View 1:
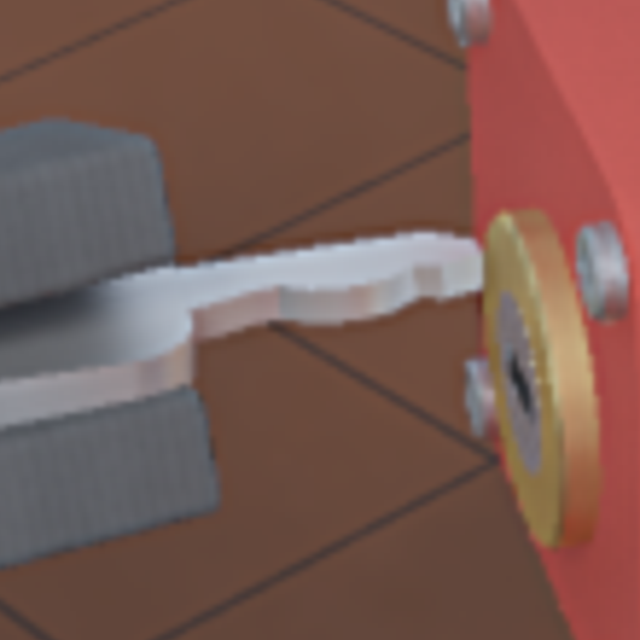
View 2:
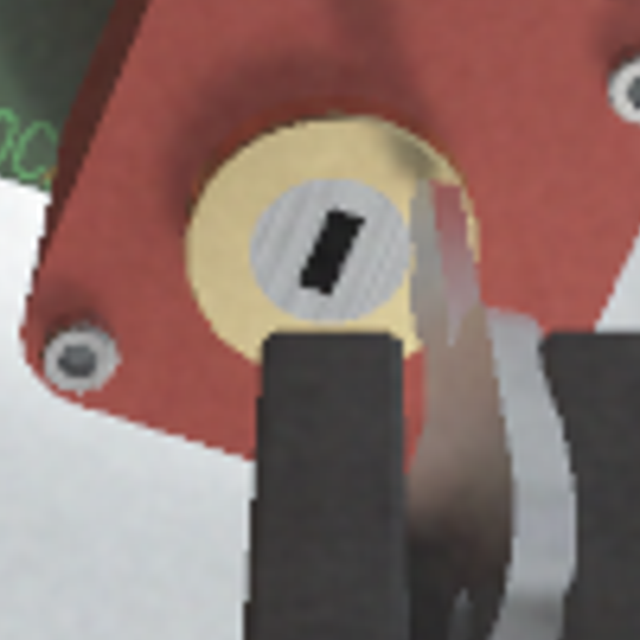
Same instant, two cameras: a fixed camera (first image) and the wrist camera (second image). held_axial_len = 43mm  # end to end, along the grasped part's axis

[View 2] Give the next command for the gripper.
Turn the grasped part 5 deg clockwise, as seen from its tail end. Move the grasped part 8.1 mm left and 4.9 mm away from the camera. Then guide it straight in.
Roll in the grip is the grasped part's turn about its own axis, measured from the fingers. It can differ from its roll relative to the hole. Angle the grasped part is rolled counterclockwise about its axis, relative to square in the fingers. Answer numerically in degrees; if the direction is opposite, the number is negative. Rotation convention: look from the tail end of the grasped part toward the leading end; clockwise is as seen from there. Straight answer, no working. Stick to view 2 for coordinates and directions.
-17
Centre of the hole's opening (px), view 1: (520, 382)
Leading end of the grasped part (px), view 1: (479, 264)
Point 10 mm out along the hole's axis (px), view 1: (380, 405)
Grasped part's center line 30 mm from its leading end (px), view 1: (62, 325)
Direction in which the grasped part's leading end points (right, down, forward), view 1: [0.99, -0.15, 0.04]
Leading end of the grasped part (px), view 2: (428, 196)
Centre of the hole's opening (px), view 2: (330, 251)
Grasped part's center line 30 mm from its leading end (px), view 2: (472, 516)
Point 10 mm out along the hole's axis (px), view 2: (333, 343)
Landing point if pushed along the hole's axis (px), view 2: (427, 188)
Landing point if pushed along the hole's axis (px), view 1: (492, 262)
